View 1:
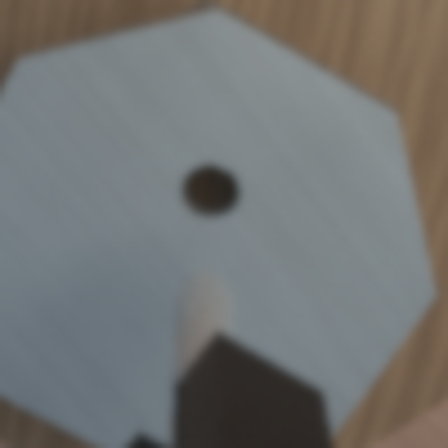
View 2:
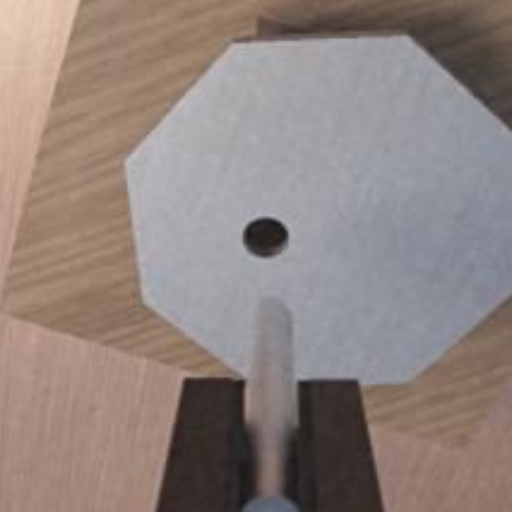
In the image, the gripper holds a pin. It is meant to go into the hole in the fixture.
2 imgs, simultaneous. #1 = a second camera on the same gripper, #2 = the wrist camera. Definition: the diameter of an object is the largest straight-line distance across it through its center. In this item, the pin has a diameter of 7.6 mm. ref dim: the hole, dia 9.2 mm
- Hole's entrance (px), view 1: (210, 192)
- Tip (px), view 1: (205, 285)
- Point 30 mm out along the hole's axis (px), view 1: (201, 269)
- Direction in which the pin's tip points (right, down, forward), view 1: [0.00, -0.43, 0.90]
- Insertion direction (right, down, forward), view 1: [0.03, -0.38, 0.92]
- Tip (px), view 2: (271, 308)
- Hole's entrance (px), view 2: (266, 238)
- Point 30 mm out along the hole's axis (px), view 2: (260, 318)
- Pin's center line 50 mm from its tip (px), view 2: (270, 480)
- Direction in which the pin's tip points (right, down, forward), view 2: [0.00, -0.43, 0.90]
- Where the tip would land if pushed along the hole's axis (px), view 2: (275, 230)
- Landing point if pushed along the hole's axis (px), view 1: (213, 208)

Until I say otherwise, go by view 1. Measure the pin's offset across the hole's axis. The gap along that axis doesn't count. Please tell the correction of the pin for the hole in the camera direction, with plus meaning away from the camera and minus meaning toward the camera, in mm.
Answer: -2.6 mm

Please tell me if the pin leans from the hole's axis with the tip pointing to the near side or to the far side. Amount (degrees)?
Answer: Near side, 3°

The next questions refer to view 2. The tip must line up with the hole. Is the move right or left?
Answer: Left

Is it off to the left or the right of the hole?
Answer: right

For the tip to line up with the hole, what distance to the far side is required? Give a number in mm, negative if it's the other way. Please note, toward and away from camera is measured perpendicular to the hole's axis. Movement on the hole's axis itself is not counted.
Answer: +2.0
